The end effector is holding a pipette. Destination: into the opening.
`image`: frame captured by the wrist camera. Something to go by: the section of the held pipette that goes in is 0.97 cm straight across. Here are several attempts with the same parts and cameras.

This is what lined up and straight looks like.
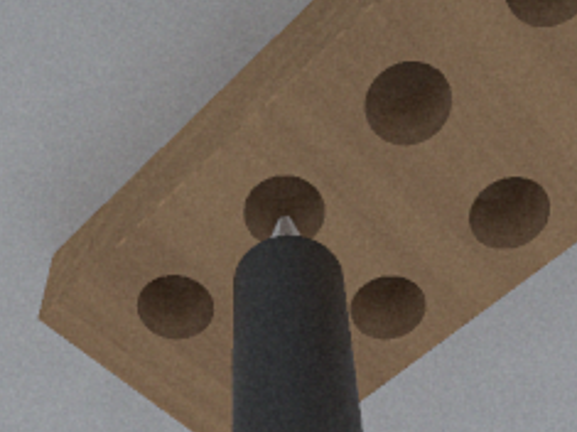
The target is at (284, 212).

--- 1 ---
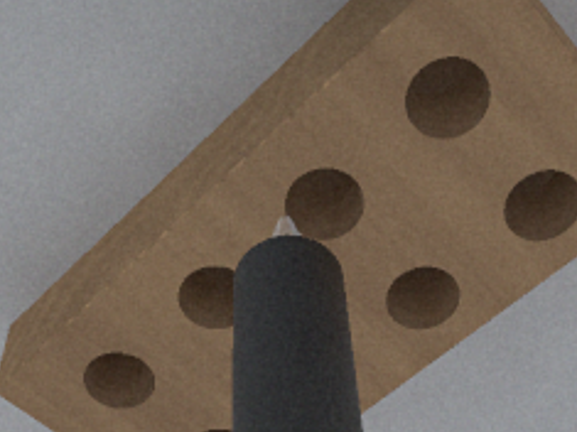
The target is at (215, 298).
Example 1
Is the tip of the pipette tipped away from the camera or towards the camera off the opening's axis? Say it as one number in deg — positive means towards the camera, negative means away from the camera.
0

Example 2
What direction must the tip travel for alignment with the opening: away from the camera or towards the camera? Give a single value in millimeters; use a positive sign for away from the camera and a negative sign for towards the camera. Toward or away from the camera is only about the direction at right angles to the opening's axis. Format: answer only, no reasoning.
18.5

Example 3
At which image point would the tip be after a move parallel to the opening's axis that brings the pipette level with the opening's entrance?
(283, 198)

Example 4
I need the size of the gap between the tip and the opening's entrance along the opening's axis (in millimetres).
7.4 mm

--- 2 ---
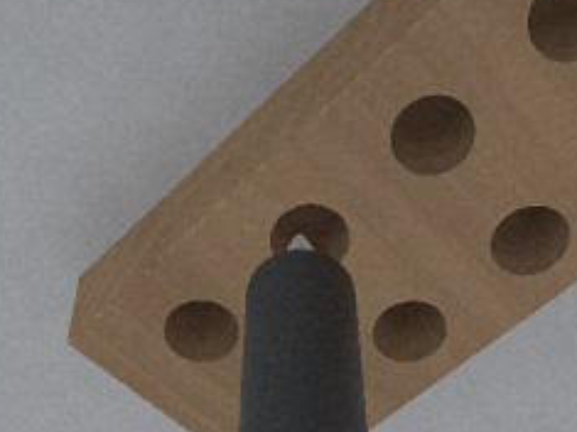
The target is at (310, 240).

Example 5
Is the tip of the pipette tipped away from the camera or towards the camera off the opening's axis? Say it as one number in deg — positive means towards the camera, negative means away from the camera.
-3

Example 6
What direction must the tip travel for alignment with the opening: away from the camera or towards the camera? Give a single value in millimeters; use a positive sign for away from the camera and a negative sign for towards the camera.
2.0

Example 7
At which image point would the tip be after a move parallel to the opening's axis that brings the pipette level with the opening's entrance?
(299, 230)

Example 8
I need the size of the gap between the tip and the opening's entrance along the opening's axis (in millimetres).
3.0 mm

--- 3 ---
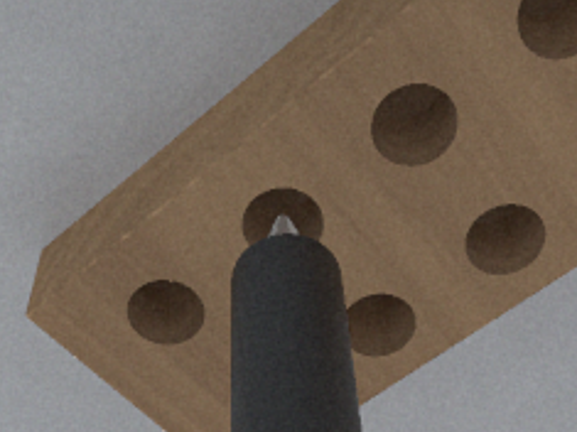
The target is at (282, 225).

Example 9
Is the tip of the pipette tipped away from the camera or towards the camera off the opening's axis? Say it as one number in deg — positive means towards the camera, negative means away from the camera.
0

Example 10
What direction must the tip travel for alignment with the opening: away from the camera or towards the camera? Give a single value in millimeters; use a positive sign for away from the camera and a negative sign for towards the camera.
1.5

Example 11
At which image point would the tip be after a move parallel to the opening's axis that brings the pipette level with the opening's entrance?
(282, 216)

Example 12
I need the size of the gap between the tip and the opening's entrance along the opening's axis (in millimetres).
1.2 mm

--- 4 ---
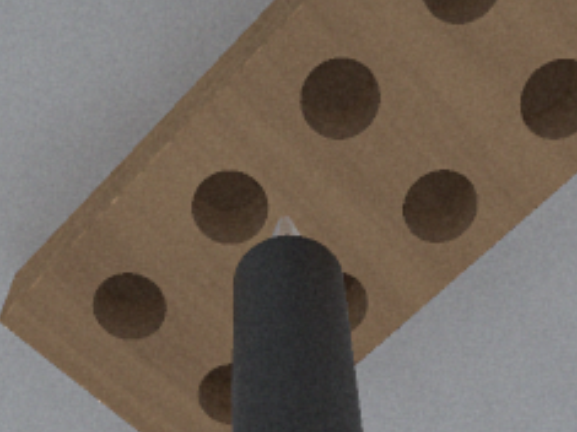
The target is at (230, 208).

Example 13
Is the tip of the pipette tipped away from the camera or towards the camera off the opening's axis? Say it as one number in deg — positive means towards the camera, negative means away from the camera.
9

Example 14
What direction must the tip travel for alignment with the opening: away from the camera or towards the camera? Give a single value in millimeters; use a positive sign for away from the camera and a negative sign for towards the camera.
2.3

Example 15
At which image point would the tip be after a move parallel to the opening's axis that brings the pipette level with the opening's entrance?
(279, 189)

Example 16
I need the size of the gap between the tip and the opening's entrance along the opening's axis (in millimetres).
15.0 mm
